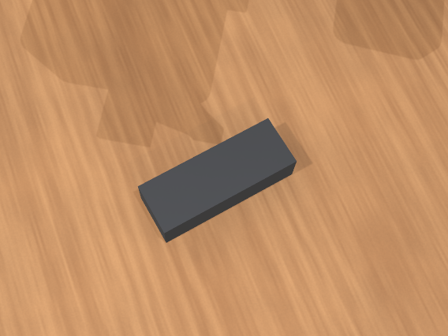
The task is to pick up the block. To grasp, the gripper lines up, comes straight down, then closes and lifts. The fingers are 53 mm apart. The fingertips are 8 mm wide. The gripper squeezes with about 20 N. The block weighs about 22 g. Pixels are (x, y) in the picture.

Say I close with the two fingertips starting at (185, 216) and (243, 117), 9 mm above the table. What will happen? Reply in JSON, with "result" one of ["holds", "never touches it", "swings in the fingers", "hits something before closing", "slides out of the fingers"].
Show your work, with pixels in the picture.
Way in: a finger hits the block at (174, 207).
Answer: {"result": "hits something before closing"}
